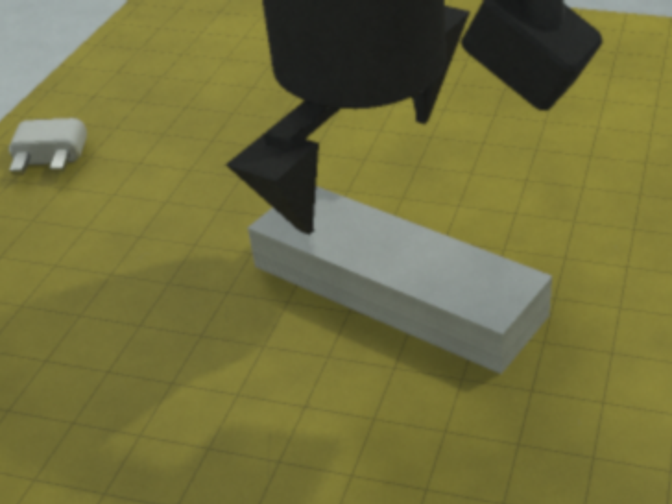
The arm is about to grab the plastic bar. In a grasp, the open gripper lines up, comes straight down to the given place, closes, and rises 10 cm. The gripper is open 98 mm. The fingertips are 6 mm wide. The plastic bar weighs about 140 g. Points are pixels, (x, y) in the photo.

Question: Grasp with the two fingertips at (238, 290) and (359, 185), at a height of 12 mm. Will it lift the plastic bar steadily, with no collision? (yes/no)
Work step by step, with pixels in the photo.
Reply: Way in: clear.
The fingers overlap it by 12 mm from their tips.
Width at the pads: 44 mm
Once gripped, the pads press on it head-on.
Weight: about 140 g
Center of mass: (396, 271), 56 mm horizontally from the middle of where it's gripped
The pads can hold that.
Answer: yes
